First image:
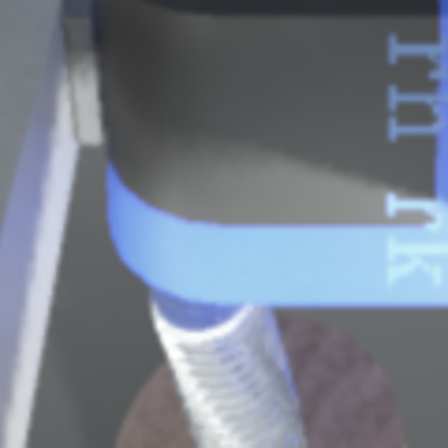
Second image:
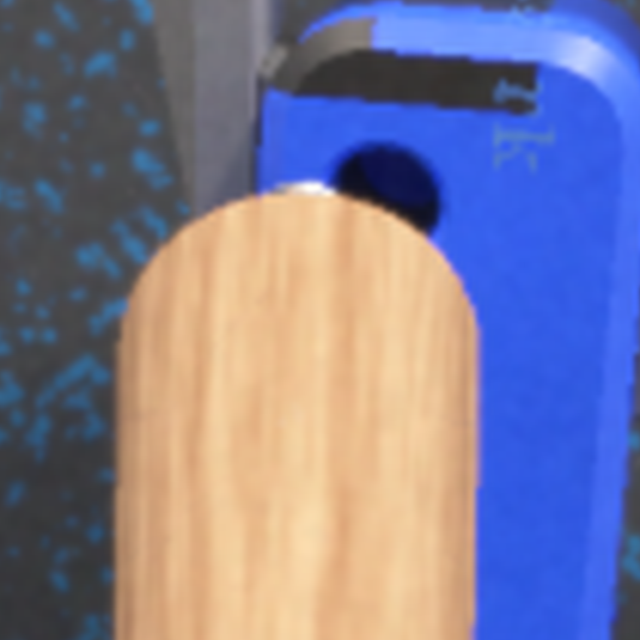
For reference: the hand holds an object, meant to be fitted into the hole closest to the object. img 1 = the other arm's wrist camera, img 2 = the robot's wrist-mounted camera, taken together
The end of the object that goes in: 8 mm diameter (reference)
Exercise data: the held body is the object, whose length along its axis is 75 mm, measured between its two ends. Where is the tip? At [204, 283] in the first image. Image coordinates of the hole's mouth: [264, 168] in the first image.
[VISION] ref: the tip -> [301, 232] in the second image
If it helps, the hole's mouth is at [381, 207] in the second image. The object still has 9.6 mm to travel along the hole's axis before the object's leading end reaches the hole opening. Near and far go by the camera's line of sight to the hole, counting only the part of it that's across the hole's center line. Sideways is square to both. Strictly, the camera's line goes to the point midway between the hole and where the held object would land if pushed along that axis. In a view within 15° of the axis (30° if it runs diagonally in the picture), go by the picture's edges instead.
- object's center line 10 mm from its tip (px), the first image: [232, 373]
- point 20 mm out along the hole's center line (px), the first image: [268, 396]
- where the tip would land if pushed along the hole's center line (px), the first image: [200, 170]
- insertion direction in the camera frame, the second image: [0.17, -0.27, 0.95]
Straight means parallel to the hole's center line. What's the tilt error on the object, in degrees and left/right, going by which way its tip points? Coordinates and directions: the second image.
12° left
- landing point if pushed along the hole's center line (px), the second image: [323, 200]
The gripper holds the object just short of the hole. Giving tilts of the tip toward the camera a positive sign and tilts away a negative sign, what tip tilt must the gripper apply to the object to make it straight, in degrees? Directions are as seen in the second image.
-4°
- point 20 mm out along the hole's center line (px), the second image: [340, 279]
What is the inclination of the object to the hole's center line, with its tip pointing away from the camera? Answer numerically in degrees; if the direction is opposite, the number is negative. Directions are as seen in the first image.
-8
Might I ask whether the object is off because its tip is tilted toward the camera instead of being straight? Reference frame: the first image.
Yes
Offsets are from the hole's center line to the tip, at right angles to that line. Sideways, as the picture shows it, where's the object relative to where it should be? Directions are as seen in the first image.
Too far left
